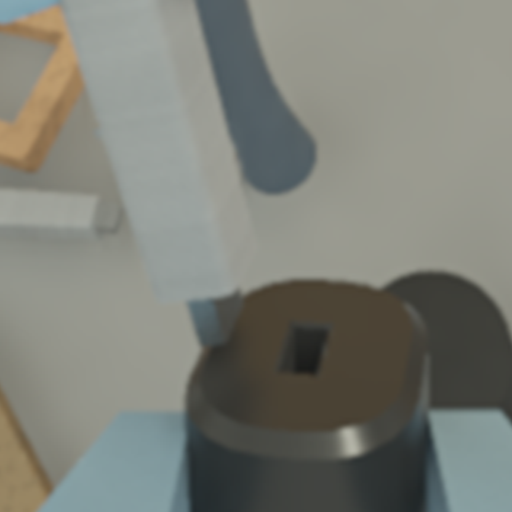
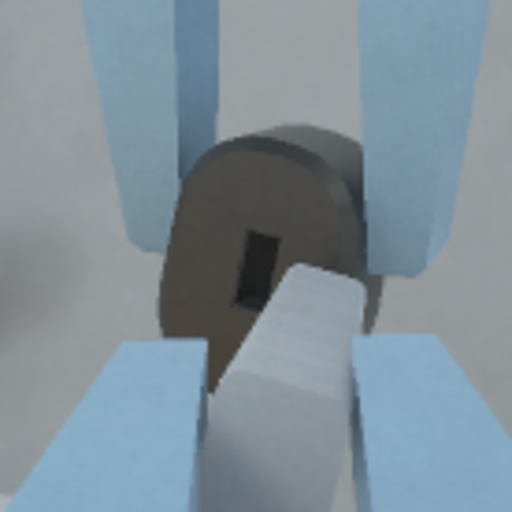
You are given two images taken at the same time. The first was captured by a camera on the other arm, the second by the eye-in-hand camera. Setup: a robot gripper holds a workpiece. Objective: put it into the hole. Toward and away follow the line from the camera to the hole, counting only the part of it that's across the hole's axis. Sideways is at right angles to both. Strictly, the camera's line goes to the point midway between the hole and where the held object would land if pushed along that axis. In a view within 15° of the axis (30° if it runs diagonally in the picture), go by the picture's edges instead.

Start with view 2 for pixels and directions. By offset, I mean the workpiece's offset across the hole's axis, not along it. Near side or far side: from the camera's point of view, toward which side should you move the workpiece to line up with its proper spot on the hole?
Far side
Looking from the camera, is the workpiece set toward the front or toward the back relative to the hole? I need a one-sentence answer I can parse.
It is set toward the front.
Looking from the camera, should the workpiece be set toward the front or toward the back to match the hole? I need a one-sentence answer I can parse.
It should be set toward the back.
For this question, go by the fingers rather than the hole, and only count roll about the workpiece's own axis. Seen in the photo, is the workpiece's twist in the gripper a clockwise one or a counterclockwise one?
It's a clockwise twist.
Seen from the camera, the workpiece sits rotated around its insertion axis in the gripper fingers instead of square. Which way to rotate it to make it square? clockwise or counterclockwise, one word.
counterclockwise
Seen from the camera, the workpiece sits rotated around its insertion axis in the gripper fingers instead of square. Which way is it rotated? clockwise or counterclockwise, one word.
clockwise
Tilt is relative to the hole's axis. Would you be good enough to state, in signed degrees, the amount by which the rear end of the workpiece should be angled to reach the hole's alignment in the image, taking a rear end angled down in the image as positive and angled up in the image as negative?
-7.2°
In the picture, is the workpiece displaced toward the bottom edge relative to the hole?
Yes
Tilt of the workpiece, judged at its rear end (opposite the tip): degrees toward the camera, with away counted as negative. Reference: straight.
10.9°
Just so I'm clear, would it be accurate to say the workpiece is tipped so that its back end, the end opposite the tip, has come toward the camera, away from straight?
Yes
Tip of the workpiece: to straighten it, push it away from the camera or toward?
Toward
